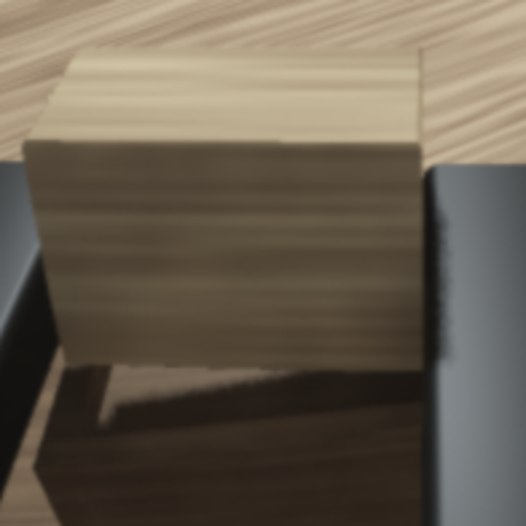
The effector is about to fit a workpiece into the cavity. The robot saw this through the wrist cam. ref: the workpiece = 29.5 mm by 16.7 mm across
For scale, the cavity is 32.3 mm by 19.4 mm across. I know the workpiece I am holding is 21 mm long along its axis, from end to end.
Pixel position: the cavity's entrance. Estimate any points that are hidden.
[265, 344]

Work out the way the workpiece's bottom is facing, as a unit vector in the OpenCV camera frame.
[0.00, 0.89, 0.46]

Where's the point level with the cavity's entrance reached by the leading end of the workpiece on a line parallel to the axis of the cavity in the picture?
[262, 345]

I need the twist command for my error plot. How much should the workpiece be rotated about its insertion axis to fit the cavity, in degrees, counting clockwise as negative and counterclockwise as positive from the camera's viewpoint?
2.0°

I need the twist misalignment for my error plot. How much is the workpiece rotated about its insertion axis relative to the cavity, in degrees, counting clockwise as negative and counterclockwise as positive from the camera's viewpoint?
-2.0°

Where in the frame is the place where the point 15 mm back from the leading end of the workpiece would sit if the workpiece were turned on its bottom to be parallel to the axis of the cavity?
[212, 162]

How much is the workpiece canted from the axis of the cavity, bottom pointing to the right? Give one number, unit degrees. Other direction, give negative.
-7.8

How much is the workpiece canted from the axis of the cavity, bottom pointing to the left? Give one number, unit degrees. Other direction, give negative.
7.8

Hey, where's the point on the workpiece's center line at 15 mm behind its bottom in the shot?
[237, 160]

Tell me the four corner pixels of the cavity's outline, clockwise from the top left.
[112, 298], [441, 258], [452, 396], [73, 435]

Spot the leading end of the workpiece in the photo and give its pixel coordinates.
[252, 309]

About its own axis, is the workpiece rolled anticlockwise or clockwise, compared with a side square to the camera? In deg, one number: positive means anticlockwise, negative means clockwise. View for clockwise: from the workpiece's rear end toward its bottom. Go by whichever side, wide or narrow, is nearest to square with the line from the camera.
-10.5

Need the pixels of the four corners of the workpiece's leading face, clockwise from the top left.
[108, 251], [423, 255], [422, 374], [65, 365]

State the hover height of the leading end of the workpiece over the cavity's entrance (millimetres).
4.1 mm
